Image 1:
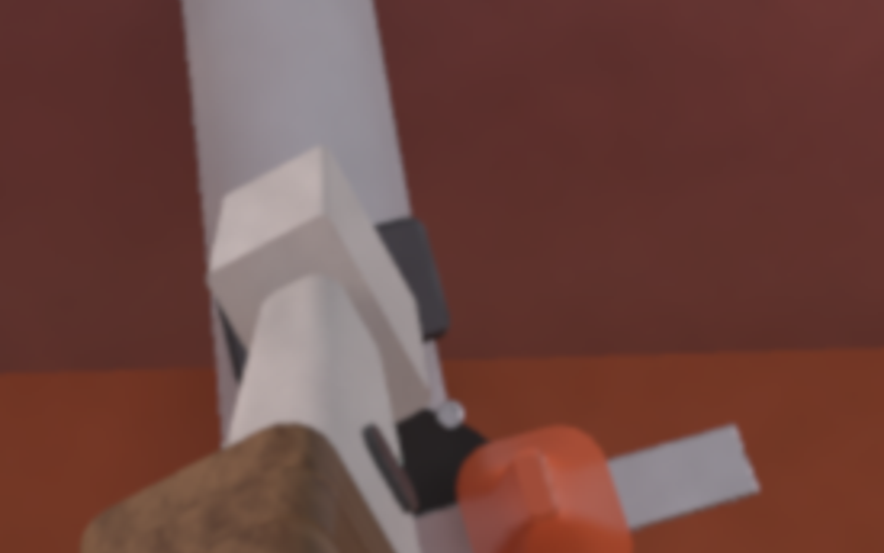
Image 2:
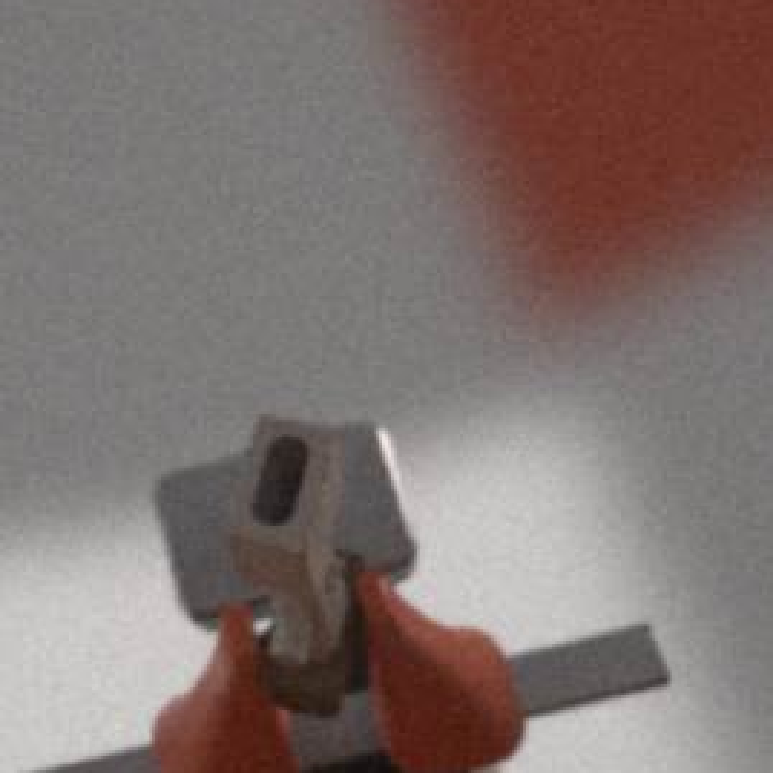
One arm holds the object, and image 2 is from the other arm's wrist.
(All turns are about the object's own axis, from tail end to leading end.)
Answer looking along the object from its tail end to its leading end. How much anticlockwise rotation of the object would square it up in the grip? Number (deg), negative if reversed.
-28
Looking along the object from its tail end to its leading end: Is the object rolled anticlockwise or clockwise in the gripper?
anticlockwise
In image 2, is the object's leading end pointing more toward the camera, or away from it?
toward
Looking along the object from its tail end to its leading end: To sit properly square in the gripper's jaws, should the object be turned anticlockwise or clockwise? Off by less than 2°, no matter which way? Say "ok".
clockwise
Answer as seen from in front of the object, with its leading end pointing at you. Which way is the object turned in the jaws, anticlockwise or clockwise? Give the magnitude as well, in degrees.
28° clockwise
